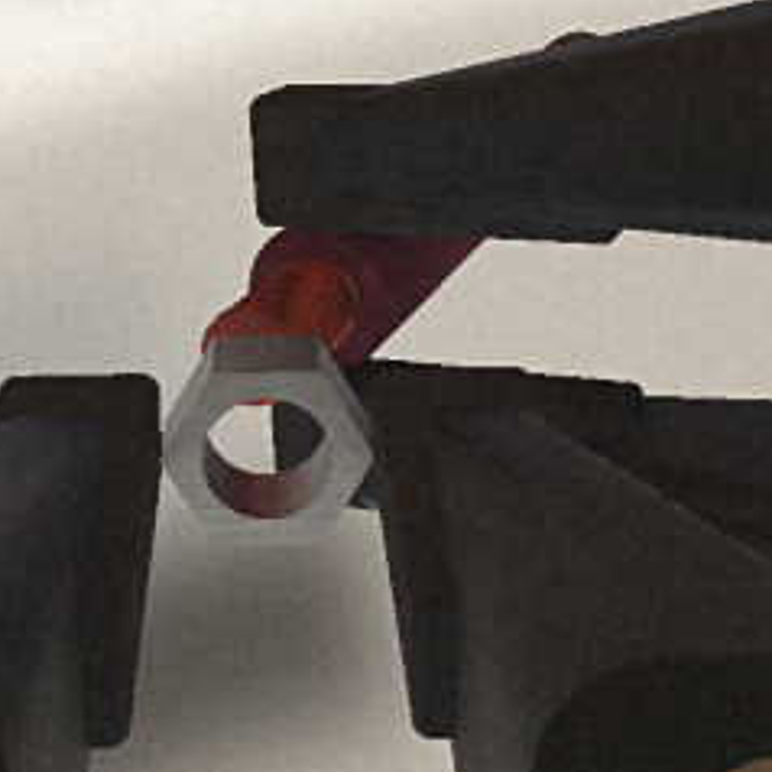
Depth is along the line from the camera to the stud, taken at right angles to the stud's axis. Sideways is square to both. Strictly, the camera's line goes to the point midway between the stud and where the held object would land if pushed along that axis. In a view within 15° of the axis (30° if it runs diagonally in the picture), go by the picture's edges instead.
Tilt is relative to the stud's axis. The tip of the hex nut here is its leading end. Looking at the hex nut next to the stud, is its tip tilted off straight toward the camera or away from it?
Its tip is tilted off away from the camera.
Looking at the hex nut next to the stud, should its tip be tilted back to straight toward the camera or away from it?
Its tip should be tilted back toward the camera.
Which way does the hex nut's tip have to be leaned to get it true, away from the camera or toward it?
Toward
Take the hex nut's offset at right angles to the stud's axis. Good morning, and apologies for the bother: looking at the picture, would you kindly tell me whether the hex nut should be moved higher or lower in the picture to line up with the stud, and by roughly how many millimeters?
Higher, by 4 mm
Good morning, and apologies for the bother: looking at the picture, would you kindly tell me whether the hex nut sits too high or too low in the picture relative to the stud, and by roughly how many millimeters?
Too low, by 4 mm
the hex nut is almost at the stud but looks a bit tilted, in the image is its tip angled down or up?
its tip is angled up.
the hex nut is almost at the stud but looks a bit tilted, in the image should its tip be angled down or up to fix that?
its tip should be angled down.
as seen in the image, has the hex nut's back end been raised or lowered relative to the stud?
it's been lowered.
